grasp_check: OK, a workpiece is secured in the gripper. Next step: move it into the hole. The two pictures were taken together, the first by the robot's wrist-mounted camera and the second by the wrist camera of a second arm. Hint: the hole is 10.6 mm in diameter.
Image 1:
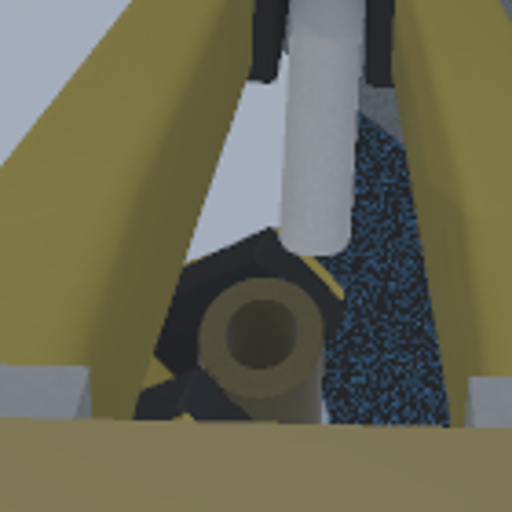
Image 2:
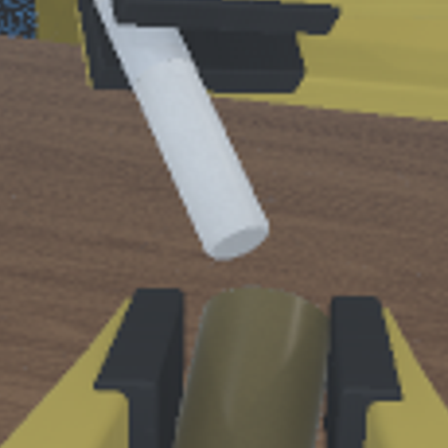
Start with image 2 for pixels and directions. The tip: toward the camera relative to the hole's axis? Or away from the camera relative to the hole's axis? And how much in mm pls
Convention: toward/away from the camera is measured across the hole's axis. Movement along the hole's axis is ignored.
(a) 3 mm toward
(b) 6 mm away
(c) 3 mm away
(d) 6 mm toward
b

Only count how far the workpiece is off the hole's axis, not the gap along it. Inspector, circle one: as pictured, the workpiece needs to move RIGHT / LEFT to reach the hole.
Right

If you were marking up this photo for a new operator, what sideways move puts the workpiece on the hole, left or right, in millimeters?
Right, 6 mm

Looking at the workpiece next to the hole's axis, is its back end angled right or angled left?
left

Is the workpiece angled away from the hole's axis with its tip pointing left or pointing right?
right

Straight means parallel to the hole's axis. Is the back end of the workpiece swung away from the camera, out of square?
No
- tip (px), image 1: (314, 243)
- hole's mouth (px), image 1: (261, 333)
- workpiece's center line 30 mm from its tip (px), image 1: (326, 31)
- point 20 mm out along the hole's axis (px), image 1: (259, 253)
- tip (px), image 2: (239, 243)
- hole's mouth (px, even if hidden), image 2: (268, 321)
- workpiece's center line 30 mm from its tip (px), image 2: (165, 80)
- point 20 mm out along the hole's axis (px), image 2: (291, 203)
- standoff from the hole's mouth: 15 mm
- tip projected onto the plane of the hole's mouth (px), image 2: (220, 333)
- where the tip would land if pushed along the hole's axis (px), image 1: (312, 303)
